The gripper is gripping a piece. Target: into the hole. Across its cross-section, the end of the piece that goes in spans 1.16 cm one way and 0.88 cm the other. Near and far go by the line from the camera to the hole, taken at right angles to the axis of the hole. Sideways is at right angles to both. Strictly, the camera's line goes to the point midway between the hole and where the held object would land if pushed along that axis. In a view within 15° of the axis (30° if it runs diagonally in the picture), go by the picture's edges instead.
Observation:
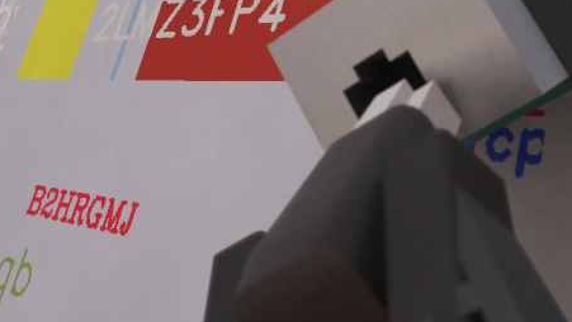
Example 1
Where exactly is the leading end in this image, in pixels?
[413, 120]
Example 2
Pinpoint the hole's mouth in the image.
[387, 92]
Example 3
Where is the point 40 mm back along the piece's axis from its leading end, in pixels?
[336, 267]
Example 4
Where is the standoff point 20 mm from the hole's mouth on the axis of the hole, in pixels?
[323, 117]
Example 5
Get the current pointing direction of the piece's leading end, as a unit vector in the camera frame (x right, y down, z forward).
[0.27, -0.19, 0.94]
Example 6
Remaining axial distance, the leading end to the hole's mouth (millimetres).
2.1 mm
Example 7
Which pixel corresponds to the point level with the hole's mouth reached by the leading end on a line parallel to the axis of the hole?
[418, 117]
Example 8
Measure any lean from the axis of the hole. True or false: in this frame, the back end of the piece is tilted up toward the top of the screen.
False
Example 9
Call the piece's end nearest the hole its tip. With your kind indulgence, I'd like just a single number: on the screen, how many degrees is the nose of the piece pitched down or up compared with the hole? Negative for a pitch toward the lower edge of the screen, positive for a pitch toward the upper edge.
+13°
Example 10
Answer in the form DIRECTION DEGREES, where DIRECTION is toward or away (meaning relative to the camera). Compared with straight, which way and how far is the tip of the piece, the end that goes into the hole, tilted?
away 6
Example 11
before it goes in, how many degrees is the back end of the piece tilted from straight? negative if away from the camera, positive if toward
+6°
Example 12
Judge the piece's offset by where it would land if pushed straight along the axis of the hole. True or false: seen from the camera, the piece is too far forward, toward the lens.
True
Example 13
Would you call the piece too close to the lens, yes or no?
Yes
